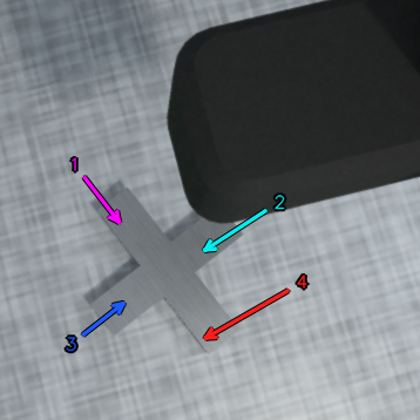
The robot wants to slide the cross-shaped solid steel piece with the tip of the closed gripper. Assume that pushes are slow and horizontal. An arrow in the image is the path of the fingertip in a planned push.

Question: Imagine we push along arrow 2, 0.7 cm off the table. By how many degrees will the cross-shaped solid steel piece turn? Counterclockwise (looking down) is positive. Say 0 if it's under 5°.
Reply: 0
